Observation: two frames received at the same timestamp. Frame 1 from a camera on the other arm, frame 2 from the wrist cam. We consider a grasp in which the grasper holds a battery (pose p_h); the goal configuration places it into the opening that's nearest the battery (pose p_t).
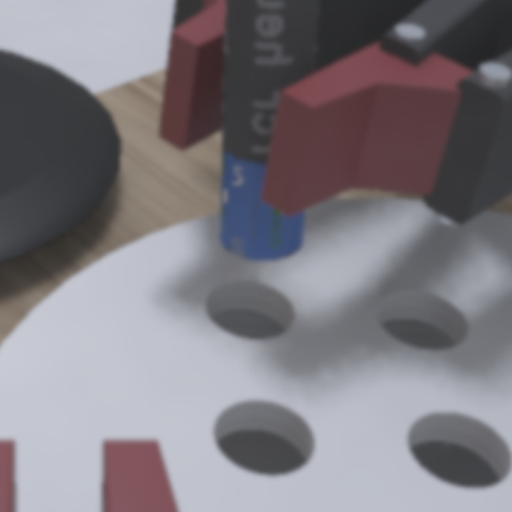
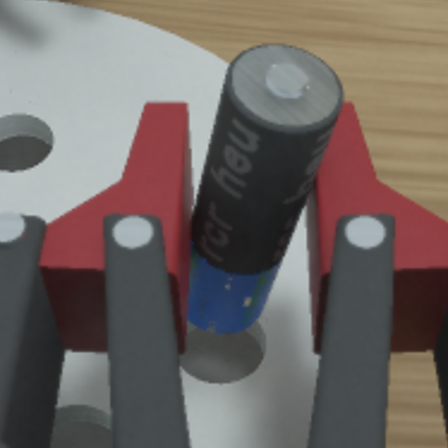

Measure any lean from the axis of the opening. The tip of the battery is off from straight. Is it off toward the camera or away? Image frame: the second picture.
away

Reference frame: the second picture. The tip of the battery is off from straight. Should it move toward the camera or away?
toward

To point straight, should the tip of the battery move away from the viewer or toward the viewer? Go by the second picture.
toward

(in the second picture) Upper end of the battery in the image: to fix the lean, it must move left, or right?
left
